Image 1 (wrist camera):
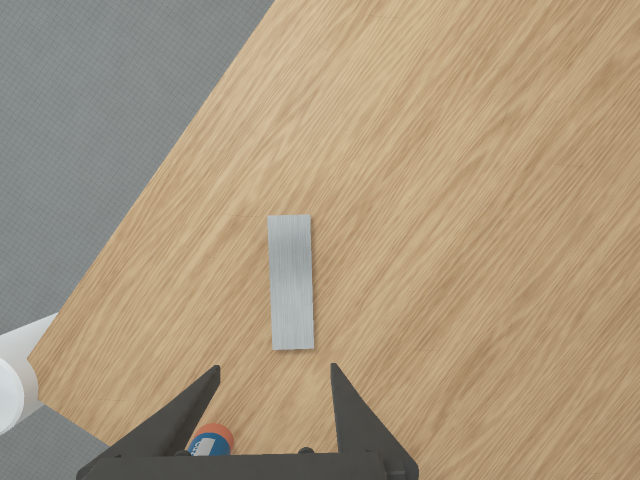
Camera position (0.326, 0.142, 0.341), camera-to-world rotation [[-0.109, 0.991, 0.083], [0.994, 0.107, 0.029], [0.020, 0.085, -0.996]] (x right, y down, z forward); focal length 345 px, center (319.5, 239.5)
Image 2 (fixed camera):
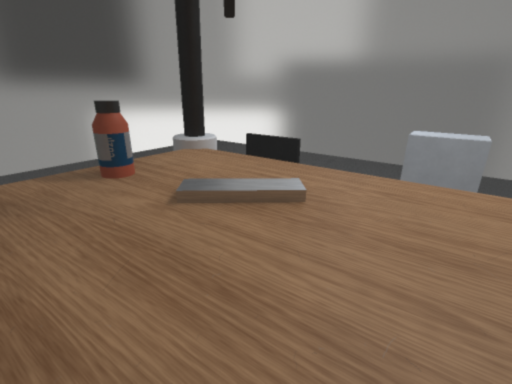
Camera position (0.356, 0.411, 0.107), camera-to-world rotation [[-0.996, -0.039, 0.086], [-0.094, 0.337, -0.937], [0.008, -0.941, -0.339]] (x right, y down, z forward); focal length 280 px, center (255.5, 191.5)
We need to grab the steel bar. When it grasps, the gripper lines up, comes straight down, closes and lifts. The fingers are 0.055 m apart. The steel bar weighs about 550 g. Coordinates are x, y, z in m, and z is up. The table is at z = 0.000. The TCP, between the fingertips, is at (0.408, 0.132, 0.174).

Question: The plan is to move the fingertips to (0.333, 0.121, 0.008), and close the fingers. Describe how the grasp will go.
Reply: It swings in the fingers, since they grip too far from its center of mass.
